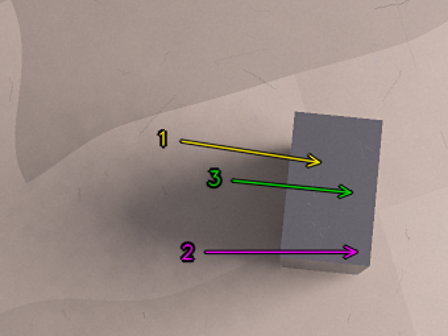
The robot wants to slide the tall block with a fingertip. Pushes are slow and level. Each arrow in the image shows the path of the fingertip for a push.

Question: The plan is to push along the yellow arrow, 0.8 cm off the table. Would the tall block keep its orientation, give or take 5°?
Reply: No.
